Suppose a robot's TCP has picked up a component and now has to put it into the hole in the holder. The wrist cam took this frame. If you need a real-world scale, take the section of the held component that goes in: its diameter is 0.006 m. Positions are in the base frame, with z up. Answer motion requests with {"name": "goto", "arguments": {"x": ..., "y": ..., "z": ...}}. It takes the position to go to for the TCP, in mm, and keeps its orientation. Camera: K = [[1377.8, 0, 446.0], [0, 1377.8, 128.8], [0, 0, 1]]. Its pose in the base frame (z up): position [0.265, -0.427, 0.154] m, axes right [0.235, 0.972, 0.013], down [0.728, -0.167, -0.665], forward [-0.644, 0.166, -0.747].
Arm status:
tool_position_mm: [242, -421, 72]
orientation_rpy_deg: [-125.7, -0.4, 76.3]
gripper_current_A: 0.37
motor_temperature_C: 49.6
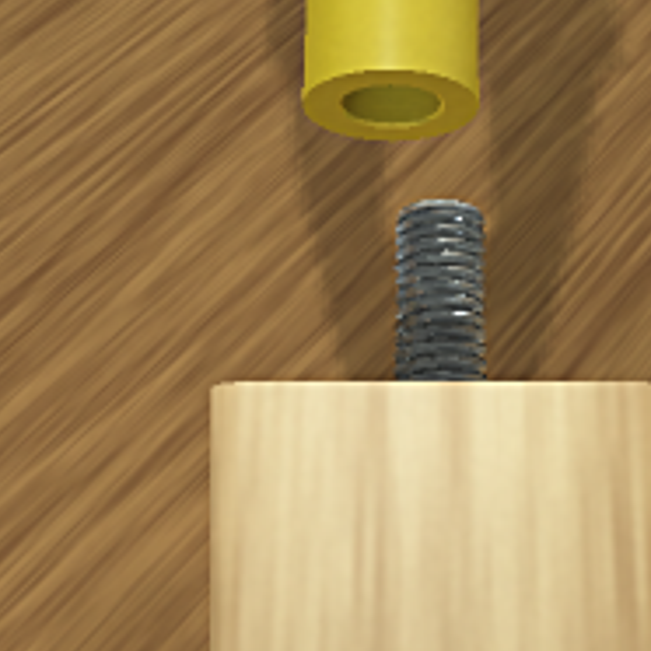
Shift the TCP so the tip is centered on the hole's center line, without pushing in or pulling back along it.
{"name": "goto", "arguments": {"x": 240, "y": -424, "z": 69}}
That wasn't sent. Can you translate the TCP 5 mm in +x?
{"name": "goto", "arguments": {"x": 247, "y": -421, "z": 72}}
